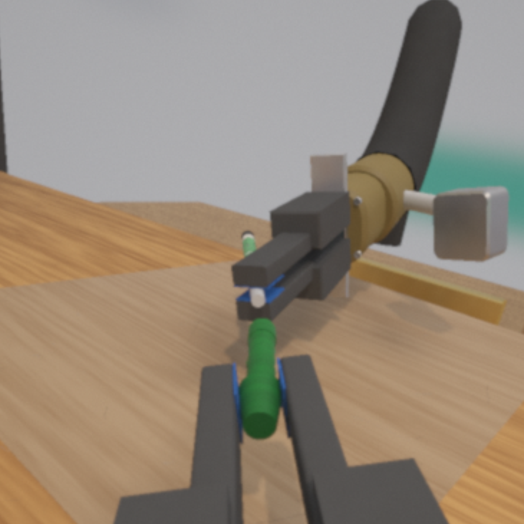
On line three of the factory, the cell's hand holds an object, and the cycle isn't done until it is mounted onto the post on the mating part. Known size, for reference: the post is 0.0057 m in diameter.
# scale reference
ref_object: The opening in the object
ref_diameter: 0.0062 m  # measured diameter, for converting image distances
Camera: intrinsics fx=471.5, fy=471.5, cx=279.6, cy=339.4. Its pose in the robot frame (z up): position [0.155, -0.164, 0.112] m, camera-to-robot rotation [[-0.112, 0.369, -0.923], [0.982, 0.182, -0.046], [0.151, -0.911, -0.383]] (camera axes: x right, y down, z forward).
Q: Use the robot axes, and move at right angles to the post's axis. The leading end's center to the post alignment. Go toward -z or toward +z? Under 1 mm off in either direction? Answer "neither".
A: +z
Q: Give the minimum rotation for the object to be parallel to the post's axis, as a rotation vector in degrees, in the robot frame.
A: [0, -1, 4]
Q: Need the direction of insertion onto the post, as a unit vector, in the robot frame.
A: [-0.98, -0.22, 0.04]
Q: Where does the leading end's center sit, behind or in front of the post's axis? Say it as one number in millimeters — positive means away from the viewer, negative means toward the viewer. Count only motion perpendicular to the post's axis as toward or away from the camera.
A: 3.1
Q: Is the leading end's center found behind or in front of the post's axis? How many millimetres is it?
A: 3.1 mm behind
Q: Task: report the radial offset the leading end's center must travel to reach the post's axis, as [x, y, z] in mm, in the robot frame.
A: [0.2, -0.5, 3.1]
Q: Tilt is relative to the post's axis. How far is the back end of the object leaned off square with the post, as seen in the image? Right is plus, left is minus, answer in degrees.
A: -4.3°
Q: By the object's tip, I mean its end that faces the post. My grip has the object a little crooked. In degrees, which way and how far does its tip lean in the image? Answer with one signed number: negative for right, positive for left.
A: -4.3°
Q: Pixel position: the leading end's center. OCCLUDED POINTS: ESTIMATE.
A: (262, 330)
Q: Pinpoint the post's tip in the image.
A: (258, 300)
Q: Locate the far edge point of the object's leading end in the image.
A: (264, 343)
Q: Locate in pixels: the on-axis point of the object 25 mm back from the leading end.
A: (261, 362)
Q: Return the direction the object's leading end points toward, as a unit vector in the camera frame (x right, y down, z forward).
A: [-0.03, -0.44, 0.90]
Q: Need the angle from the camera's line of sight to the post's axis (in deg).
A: 21.2
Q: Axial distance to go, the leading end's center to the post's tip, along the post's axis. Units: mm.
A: 23.8 mm
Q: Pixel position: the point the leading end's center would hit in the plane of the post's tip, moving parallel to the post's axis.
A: (258, 307)
